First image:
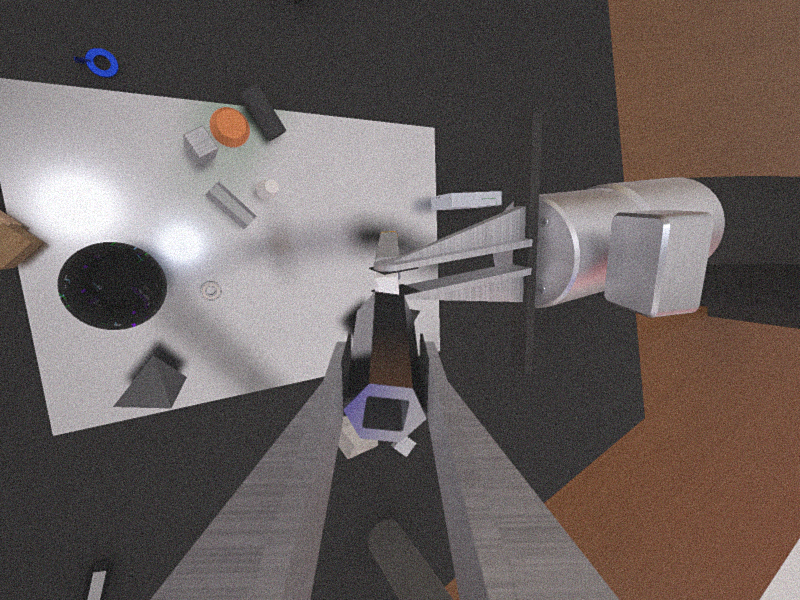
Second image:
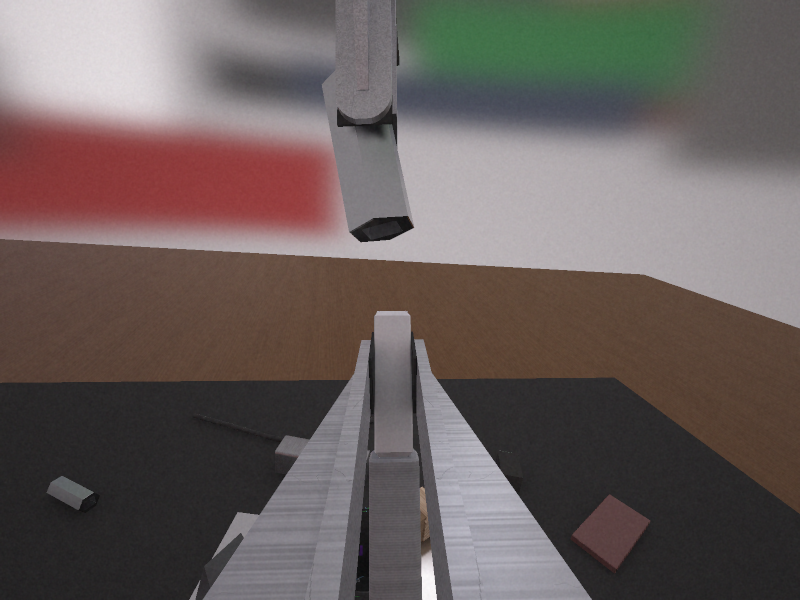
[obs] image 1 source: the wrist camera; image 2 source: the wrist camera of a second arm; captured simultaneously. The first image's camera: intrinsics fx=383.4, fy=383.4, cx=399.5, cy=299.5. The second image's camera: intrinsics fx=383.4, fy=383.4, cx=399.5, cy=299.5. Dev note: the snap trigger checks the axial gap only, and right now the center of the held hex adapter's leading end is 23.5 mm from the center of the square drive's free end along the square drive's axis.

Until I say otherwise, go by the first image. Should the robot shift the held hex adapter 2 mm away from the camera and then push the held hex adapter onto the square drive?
No. That move goes the wrong way. Tilt the held hex adapter's rear end 10 deg toward the camera, pivoting on its leading end. Twist it 13 deg counterclockwise, as seen from its rear end. Shift the held hex adapter 2 mm toward the camera. Then slide it straight on.
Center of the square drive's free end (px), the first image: x=386, y=289
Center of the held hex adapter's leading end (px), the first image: x=385, y=314
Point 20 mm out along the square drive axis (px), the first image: x=386, y=304
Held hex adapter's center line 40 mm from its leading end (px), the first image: x=385, y=395
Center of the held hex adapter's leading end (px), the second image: x=382, y=230
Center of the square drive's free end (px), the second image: x=392, y=312
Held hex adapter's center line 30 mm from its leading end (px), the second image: x=363, y=135
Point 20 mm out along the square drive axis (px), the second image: x=391, y=242
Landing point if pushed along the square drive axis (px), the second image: x=383, y=313
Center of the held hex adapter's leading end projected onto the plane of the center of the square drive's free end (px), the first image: x=386, y=295

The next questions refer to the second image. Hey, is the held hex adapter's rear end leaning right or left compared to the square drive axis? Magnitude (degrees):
Left, 10 deg

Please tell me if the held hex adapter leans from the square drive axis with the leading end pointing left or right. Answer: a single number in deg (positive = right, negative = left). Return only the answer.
+10

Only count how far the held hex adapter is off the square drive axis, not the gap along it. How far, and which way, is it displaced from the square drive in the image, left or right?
2 mm left
